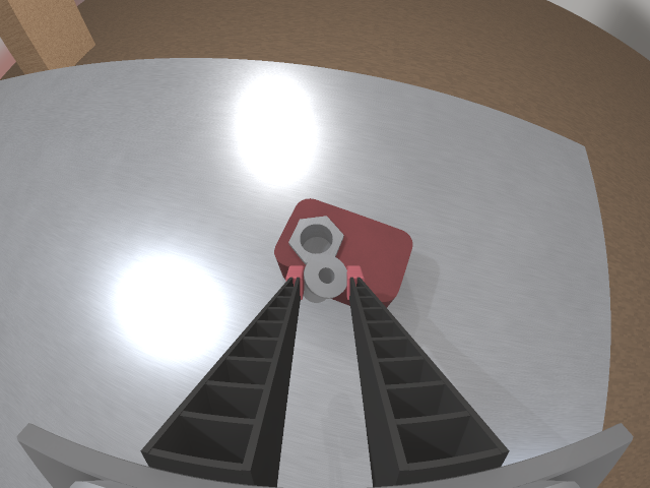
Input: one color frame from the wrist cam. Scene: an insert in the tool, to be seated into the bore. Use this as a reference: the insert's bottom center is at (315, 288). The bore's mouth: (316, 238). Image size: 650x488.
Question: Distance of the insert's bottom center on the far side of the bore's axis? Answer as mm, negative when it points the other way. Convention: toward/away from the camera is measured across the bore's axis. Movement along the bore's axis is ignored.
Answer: -37.1
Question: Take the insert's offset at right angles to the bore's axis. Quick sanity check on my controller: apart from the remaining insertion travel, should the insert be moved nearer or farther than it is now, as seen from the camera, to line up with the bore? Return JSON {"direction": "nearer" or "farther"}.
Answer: {"direction": "farther"}
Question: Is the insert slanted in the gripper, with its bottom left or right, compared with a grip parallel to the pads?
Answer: left
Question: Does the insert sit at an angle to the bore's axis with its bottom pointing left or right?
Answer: left
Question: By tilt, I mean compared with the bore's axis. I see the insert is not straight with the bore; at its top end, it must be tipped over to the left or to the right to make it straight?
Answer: It must be tipped to the left.
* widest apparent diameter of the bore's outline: 33 px
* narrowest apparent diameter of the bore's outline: 30 px
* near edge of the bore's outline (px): (317, 253)
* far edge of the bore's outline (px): (315, 224)
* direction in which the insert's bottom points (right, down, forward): [-0.27, 0.40, 0.88]
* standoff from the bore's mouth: 16.9 mm
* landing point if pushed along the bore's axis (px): (316, 296)
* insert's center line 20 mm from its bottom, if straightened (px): (314, 276)
